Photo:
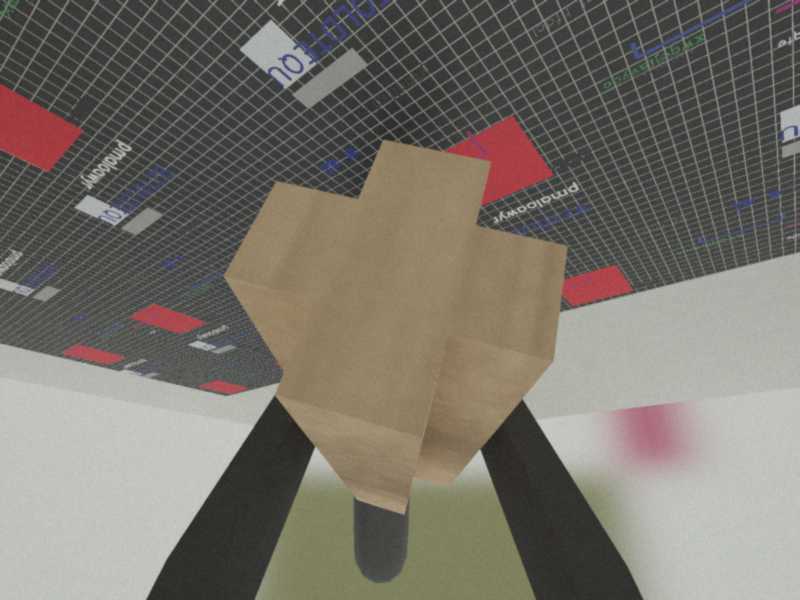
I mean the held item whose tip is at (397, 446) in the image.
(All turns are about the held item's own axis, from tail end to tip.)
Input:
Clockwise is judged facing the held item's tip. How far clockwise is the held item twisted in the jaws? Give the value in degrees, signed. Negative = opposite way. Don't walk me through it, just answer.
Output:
-15

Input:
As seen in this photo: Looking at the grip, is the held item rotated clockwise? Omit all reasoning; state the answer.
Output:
yes
